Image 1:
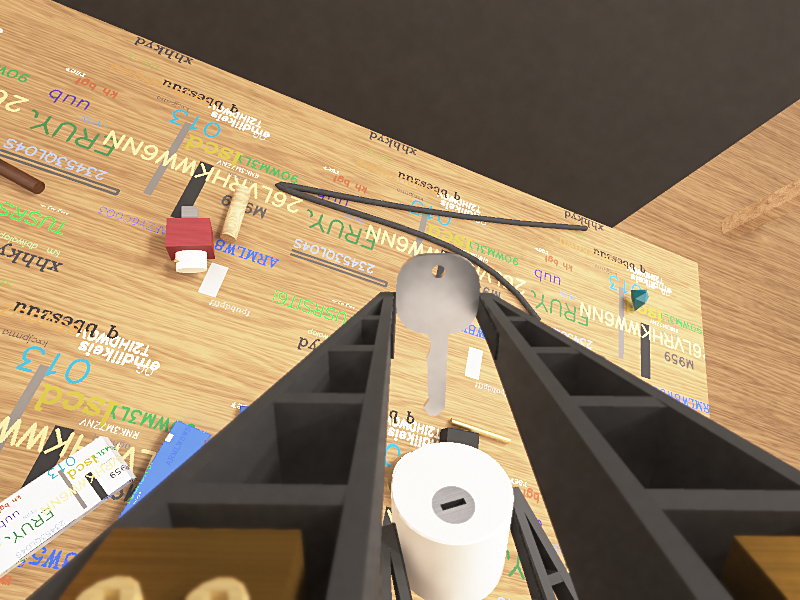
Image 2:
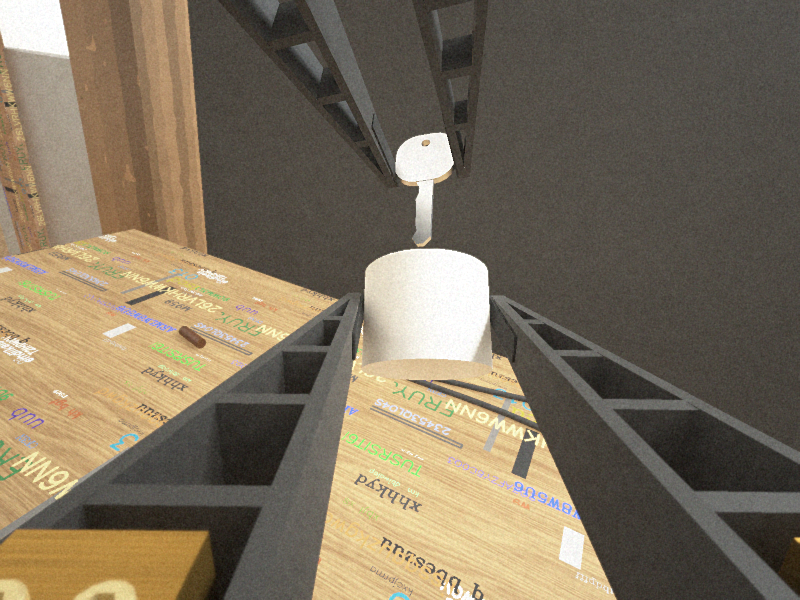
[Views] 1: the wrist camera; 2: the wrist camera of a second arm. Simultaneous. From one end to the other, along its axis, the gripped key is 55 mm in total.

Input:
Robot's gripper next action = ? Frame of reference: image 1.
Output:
Swing the gripped key's rear end 8 deg to the near side, pivoting on its leading end. Twist it 18 deg counterclockwise, as seen from its rear end. Shift the gripped key 8 mm right and 20 mm to the near side. Then push it straight in.
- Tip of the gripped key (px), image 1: [432, 414]
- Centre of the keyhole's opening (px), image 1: [453, 504]
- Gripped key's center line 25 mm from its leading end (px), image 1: [435, 346]
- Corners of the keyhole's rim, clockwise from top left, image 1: [439, 504], [463, 497], [466, 503], [442, 510]
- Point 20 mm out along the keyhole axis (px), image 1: [455, 457]
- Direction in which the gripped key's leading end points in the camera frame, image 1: [-0.01, 0.95, 0.32]
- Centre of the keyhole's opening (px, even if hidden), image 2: [420, 266]
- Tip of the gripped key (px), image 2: [420, 245]
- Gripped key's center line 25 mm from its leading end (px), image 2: [423, 192]
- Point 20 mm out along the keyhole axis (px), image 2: [420, 210]
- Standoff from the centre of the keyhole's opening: 18 mm
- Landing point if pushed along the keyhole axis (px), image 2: [420, 289]
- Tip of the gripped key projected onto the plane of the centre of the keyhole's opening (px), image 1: [432, 452]
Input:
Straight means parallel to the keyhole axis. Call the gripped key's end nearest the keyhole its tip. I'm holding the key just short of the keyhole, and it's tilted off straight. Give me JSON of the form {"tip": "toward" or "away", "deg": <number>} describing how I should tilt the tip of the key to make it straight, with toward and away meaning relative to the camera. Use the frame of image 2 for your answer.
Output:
{"tip": "away", "deg": 7}
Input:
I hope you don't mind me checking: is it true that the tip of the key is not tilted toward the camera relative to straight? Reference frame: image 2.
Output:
No
